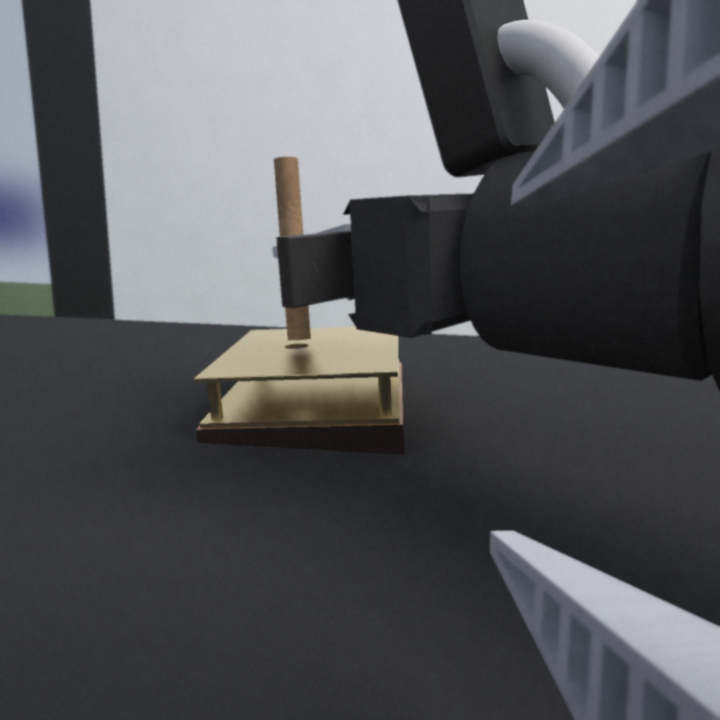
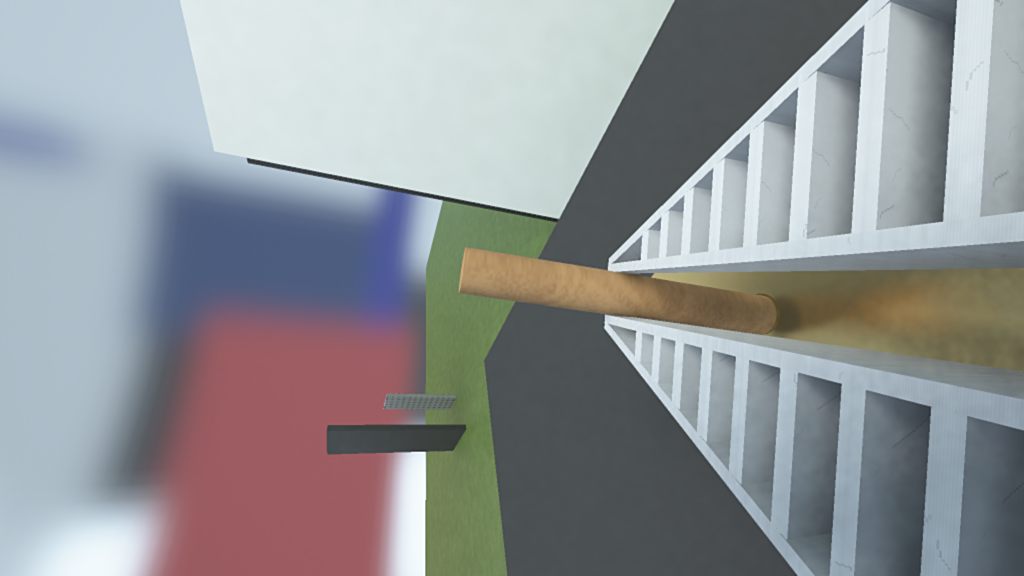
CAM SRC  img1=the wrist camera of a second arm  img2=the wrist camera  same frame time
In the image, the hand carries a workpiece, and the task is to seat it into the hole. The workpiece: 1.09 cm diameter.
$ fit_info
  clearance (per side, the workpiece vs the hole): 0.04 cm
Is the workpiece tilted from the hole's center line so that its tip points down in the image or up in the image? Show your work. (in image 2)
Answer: Tip at (759, 315)
50 mm back along its center line: (585, 289)
If it were straight, that would be at (592, 307)
The difference has a component of 18.0 px up in the image
At about 4.15 px/mm, that's 18.0 / 4.15 = 4.3 mm
Its back end leans asin(4.3 / 50) = 5° that way, so its tip points down in the image
Final answer: Down

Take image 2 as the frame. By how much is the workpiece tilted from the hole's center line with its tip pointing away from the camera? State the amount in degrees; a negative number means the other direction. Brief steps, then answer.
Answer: If it were straight, the workpiece would be seen about 41° from end-on
It's seen about 47° from end-on
Its back end leans 47 - 41 = 6° farther from the camera, so its tip points closer to the camera
Final answer: -6

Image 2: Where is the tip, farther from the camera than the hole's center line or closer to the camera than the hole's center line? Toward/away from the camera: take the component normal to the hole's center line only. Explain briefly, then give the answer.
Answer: Image 2: tip at (759, 315), hole at (760, 314)
Image 1: tip at (299, 339), hole at (296, 346)
Let g be the gap along the axis, d the offset away from image 2's camera, and s the offset downward in image 2
s ≈ 0.4 mm
In image 2 it looks 0.3 mm out along the axis: 0.66 g + 0.75 d = 0.3
In image 1 it looks 3.1 mm out along the axis: 0.97 g + 0.17 d - 0.14 s = 3.1
Solving: g = 3.8 mm, d = -2.9 mm
Final answer: Closer
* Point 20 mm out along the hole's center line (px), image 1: (293, 303)
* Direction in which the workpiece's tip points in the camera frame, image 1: [0.06, 0.99, 0.13]
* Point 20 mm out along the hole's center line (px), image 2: (701, 310)
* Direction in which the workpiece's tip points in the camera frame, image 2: [0.97, 0.14, 0.18]
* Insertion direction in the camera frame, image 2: [0.96, 0.06, 0.28]
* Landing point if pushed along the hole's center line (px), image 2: (769, 316)
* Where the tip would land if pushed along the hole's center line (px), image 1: (299, 347)

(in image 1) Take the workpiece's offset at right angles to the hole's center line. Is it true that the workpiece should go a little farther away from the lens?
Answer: Yes

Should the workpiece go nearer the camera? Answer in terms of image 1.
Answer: No

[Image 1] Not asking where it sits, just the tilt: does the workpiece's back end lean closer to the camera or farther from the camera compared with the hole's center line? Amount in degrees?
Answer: Farther, 8°

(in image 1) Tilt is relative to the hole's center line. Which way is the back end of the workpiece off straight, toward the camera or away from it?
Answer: Away from the camera, by 8°.
